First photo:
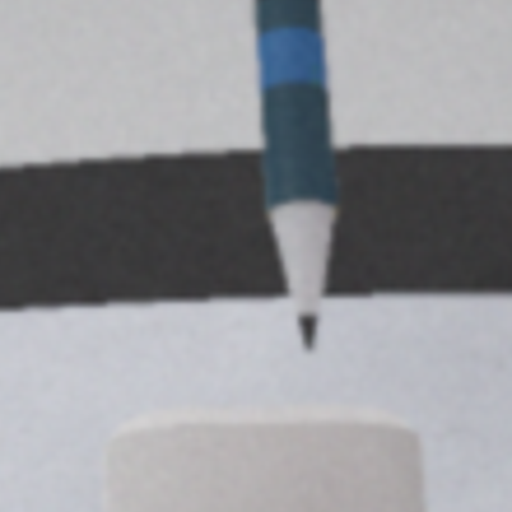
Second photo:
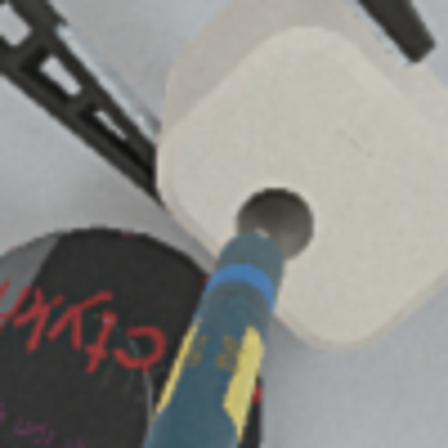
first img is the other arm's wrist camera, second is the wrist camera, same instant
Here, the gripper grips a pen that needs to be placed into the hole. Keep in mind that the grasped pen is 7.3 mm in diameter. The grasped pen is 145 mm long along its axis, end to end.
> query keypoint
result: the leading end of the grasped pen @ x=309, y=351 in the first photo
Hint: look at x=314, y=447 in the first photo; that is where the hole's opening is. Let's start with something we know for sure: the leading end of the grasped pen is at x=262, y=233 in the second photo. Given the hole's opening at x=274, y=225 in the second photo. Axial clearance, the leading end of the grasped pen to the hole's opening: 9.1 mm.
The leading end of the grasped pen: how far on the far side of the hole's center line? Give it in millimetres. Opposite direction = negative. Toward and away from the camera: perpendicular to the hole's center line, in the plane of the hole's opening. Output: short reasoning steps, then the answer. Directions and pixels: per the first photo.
The first photo: leading end at x=309, y=351, hole at x=314, y=447
The second photo: leading end at x=262, y=233, hole at x=274, y=225
Let g be the gap along the axis, d the offset away from the first photo's camera, and s the offset to the right in the first photo
s ≈ 0.1 mm
In the first photo it looks 9.5 mm out along the axis: 0.97 g - 0.25 d = 9.5
In the second photo it looks 0.7 mm out along the axis: 0.32 g + 0.82 d + 0.48 s = 0.7
Solving: g = 9.1 mm, d = -2.8 mm
So: -2.8
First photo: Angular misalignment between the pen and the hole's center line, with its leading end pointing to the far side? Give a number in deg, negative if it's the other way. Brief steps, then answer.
Leading end at x=309, y=351
30 mm back along its center line: x=293, y=76
If it were straight, that would be at x=287, y=92
The difference has a component of 17.6 px to the near side
At about 4.88 px/mm, that's 17.6 / 4.88 = 3.6 mm
Its rear end leans asin(3.6 / 30) = 7° that way, so its leading end points to the far side
So: +7
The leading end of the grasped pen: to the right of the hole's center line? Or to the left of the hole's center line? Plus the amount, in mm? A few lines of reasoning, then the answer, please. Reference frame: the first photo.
Leading end at x=309, y=351, hole at x=314, y=447
Gap along the axis ≈ 9.1 mm
Pushed straight in, it lands at x=315, y=440
Its miss has a component of 0.9 px right
Scale that way ≈ 10.15 px/mm
Offset = 0.9 / 10.15 = 0.1 mm
So: Right, 0.1 mm
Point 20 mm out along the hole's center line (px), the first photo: x=301, y=262
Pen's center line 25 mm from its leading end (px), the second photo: x=242, y=291
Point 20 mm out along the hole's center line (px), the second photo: x=277, y=284
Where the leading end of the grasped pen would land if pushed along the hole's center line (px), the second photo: x=261, y=208
